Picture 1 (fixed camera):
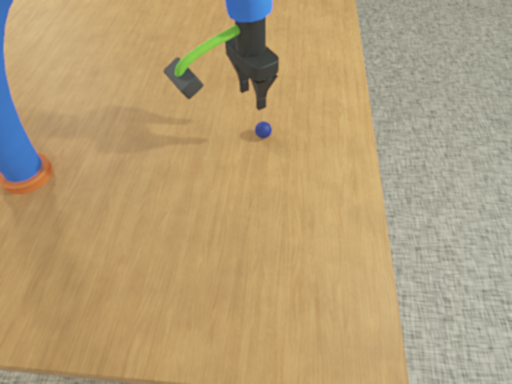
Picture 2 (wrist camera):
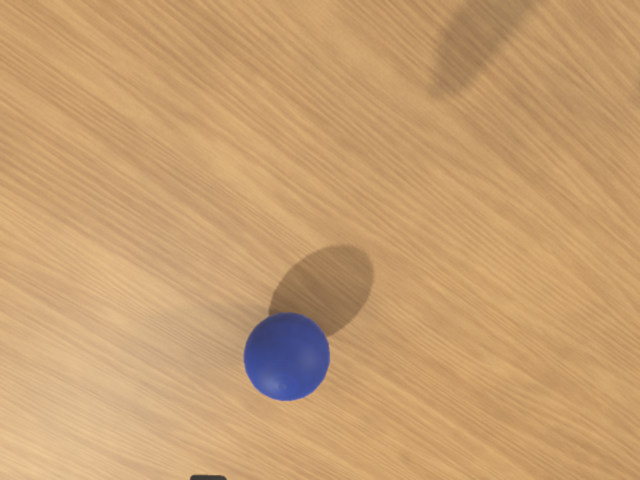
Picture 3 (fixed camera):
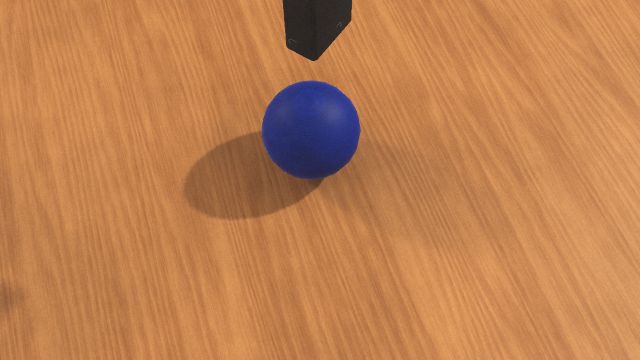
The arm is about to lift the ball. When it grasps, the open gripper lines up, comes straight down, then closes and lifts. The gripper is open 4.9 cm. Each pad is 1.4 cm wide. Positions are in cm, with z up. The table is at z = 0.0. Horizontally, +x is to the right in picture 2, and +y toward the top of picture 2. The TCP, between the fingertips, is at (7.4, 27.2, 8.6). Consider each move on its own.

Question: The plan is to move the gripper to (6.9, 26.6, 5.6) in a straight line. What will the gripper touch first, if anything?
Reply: Nothing

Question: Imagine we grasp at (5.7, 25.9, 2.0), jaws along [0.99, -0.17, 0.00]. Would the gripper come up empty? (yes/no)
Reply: no

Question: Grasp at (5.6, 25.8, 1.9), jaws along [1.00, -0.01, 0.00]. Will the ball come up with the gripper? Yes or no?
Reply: Yes
